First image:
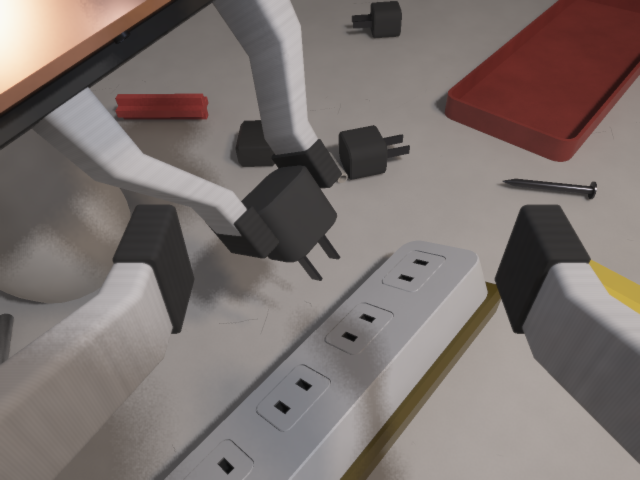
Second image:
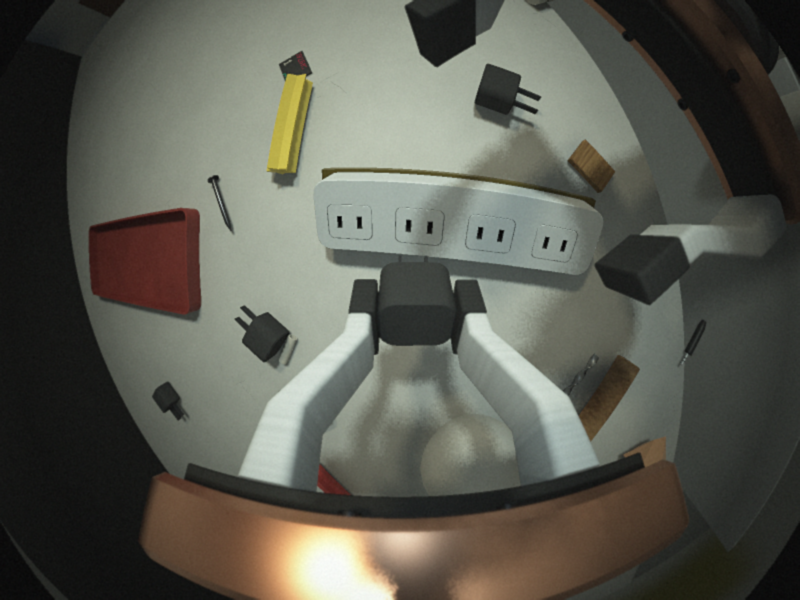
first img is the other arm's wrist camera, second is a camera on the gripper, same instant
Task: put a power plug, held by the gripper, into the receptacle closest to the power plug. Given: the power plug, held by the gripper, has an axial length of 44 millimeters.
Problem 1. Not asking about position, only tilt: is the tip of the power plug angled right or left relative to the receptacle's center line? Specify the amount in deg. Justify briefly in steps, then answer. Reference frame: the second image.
Tip at (412, 260)
30 mm back along its center line: (415, 301)
If it were straight, that would be at (405, 294)
The difference has a component of 11.1 px right
At about 2.41 px/mm, that's 11.1 / 2.41 = 4.6 mm
Its back end leans asin(4.6 / 30) = 9° that way, so its tip points left
=> left, 9°
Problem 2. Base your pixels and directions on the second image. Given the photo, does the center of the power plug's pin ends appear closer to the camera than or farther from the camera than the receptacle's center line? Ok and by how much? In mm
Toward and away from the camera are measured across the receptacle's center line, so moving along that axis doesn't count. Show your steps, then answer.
The second image: tip at (412, 260), receptacle at (419, 226)
The first image: tip at (326, 268), receptacle at (358, 327)
Let g be the gap along the axis, d the offset away from the second image's camera, and s the offset to the right in the second image
s ≈ 0.4 mm
In the second image it looks 16.9 mm out along the axis: 0.38 g + 0.93 d = 16.9
In the first image it looks 27.9 mm out along the axis: 0.76 g + 0.59 d - 0.26 s = 27.9
Solving: g = 33.3 mm, d = 4.6 mm
=> farther, 4.6 mm
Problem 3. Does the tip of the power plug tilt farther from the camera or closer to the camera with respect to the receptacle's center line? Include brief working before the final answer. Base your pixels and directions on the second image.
If it were straight, the power plug would be seen about 29° from end-on
It's seen about 35° from end-on
Its back end leans 35 - 29 = 6° farther from the camera, so its tip points closer to the camera
=> closer
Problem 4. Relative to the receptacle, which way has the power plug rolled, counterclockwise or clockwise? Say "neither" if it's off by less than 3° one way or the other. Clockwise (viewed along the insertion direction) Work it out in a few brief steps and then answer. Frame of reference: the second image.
Across its tip, its midline runs from (398, 260) to (427, 260)
Matched to the receptacle, that would run from (398, 259) to (426, 260)
So it's rolled about 1° counterclockwise
=> neither
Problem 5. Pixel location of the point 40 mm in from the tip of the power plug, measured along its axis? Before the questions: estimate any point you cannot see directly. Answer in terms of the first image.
(274, 197)
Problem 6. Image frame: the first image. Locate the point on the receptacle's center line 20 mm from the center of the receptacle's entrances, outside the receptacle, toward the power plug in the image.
(344, 294)
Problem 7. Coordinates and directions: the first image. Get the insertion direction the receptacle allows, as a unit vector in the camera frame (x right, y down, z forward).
[0.36, 0.80, 0.48]
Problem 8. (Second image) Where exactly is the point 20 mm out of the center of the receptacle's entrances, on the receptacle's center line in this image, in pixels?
(416, 240)
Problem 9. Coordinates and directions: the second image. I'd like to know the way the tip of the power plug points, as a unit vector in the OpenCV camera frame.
[0.00, -0.68, 0.73]
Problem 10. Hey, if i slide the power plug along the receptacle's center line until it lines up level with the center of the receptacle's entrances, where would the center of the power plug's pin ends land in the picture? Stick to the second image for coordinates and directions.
(418, 234)
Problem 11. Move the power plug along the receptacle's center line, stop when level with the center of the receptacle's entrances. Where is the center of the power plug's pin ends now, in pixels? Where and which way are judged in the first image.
(351, 323)
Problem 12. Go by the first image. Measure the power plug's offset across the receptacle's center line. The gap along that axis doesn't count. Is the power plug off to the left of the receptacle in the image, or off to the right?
It's off to the left.
